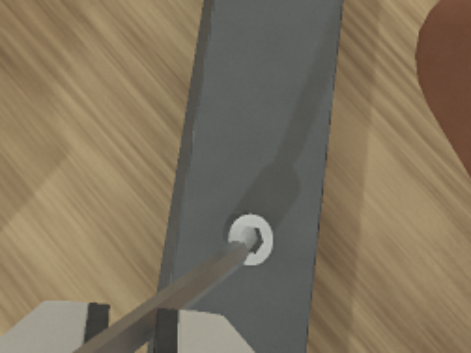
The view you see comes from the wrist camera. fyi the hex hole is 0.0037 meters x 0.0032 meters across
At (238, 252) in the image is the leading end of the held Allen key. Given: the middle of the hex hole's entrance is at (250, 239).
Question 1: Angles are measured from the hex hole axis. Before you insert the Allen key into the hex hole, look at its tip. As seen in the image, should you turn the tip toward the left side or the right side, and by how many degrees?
The left side, 26 degrees
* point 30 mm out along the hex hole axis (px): (308, 277)
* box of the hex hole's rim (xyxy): [238, 225, 263, 253]
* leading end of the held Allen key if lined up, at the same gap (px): (256, 243)
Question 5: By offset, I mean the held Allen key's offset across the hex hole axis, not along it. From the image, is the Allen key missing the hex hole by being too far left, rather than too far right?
Yes
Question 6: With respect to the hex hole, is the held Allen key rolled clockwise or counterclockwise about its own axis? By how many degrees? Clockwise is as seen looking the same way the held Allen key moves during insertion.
counterclockwise, 5°
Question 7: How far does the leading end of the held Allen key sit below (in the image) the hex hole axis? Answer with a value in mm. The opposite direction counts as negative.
1.0
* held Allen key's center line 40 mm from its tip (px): (130, 333)
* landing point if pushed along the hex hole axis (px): (233, 248)
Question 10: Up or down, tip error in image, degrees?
Up 3°
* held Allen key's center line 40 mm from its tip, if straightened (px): (321, 315)
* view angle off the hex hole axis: 14°
